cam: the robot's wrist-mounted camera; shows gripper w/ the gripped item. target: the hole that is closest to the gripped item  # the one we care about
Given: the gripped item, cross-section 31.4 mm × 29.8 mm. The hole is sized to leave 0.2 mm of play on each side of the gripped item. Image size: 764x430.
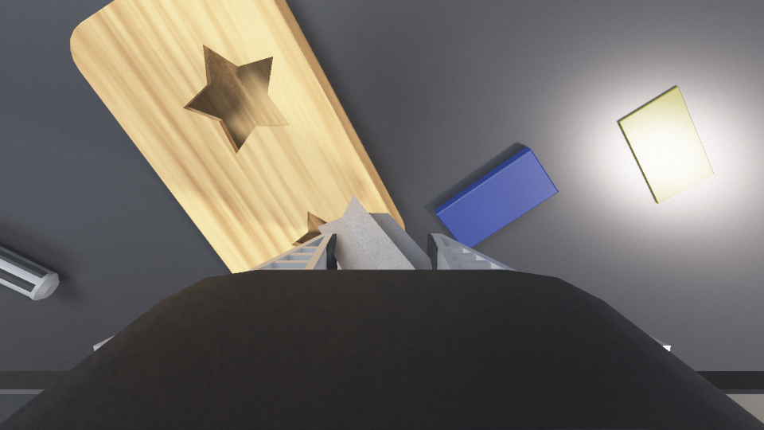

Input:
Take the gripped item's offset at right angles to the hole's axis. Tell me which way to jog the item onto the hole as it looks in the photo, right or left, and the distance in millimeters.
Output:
Left, 11.3 millimeters
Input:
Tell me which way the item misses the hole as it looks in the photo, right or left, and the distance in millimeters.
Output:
Right, 11.3 millimeters
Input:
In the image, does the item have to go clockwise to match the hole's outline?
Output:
No.
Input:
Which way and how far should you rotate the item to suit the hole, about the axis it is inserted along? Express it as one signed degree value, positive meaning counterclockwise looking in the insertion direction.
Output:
+27°
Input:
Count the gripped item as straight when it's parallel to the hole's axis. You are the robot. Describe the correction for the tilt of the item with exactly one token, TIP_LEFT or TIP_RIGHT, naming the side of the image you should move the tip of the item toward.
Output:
TIP_RIGHT
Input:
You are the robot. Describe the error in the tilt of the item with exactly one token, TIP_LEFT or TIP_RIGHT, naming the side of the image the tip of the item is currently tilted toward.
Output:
TIP_LEFT
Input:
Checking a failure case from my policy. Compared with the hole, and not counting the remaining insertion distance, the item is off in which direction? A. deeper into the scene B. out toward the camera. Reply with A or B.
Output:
B
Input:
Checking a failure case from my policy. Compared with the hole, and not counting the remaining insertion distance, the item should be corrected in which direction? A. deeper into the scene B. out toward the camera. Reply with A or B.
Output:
A
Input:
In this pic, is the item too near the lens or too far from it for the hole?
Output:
Too near
